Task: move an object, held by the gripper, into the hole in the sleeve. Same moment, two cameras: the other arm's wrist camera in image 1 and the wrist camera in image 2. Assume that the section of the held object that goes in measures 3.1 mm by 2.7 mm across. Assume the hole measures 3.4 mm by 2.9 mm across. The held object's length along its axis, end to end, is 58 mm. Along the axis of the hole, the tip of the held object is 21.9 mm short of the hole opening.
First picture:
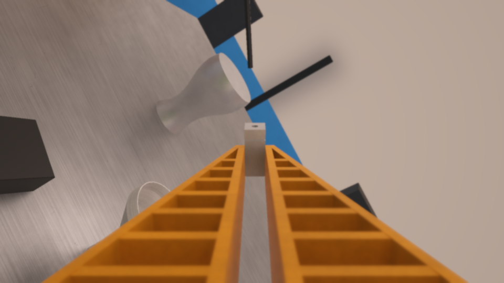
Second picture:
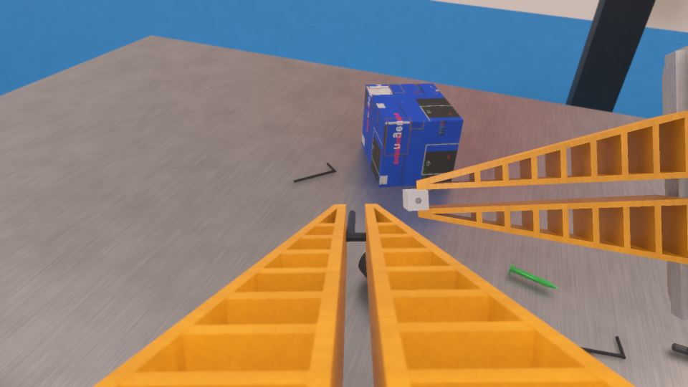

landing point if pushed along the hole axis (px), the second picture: [352, 209]
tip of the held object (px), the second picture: [352, 213]
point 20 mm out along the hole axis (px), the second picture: [424, 203]
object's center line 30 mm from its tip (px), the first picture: [247, 7]

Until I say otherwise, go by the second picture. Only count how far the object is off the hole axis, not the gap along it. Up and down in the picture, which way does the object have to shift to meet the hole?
Up

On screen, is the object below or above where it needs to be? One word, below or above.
below
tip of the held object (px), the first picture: [250, 67]

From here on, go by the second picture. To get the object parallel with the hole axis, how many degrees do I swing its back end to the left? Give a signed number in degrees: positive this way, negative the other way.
-1

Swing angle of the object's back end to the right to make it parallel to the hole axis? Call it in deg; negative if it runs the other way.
1
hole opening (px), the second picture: [418, 200]
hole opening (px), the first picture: [254, 126]
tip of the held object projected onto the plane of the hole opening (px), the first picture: [250, 107]

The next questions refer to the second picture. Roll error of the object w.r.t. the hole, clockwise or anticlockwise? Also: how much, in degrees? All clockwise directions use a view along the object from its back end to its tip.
Can't tell exactly from this view: somewhere between 32 degrees clockwise and 5 degrees anticlockwise. A closer look or another angle would help.

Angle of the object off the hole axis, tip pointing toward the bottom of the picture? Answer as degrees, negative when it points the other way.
-3

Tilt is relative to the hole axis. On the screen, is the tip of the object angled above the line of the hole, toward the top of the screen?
Yes
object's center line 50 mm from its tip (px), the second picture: [350, 233]

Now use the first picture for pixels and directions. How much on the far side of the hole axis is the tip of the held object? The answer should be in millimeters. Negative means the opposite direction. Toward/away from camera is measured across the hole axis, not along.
32.3

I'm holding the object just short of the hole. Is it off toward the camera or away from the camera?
It's off away from the camera.

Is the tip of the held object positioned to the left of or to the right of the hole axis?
left

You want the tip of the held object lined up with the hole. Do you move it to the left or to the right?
right
